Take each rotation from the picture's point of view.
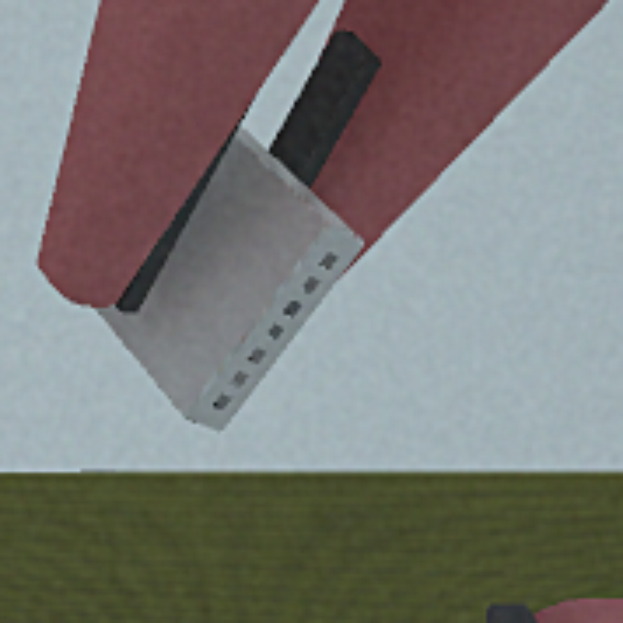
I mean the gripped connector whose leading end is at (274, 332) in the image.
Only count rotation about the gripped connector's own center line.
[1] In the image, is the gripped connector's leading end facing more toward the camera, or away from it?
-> toward
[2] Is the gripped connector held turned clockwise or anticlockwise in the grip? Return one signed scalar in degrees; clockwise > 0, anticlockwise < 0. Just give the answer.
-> 13
